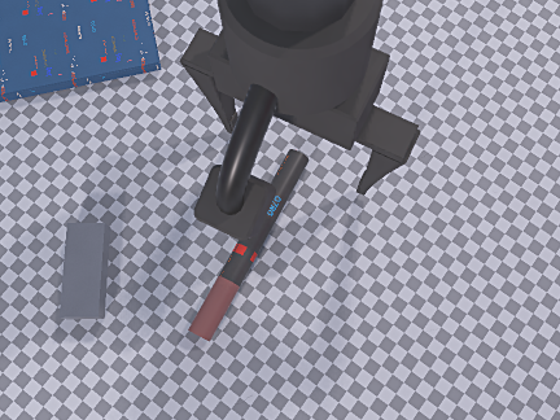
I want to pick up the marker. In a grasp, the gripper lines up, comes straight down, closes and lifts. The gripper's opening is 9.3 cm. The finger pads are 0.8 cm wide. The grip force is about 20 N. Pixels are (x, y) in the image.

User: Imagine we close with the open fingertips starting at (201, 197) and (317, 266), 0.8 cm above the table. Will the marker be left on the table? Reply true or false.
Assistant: false
